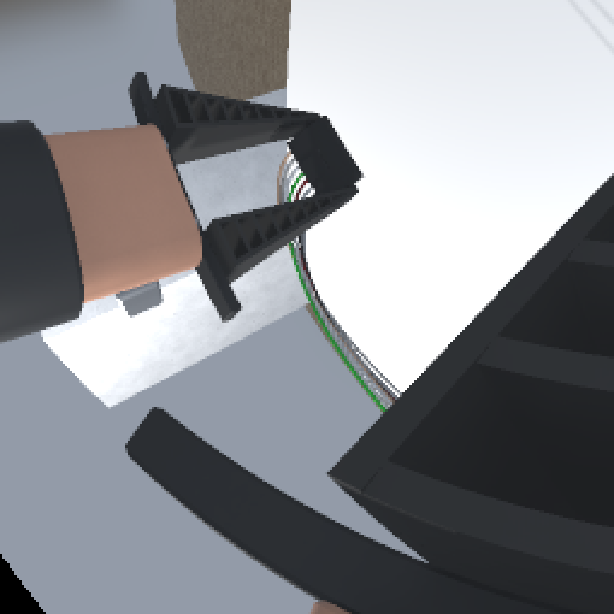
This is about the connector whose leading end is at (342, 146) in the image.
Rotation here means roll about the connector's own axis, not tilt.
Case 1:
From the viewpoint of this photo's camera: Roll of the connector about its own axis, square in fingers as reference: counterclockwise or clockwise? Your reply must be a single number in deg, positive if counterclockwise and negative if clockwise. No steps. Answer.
9

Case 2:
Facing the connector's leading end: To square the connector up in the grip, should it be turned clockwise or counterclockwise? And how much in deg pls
9° clockwise
